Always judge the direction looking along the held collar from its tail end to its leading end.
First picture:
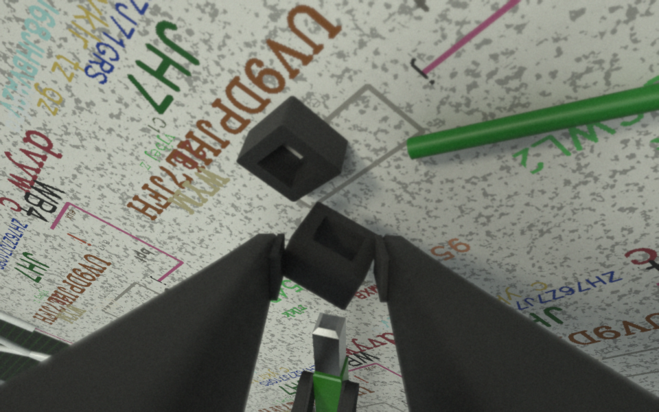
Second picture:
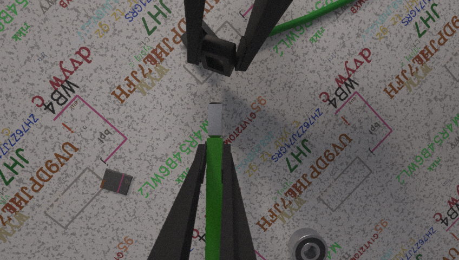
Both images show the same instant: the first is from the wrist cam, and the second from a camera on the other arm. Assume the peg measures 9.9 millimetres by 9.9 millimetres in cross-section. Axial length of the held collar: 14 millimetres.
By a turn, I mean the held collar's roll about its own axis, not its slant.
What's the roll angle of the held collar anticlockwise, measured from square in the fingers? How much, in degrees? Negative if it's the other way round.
-19
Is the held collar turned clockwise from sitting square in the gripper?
yes
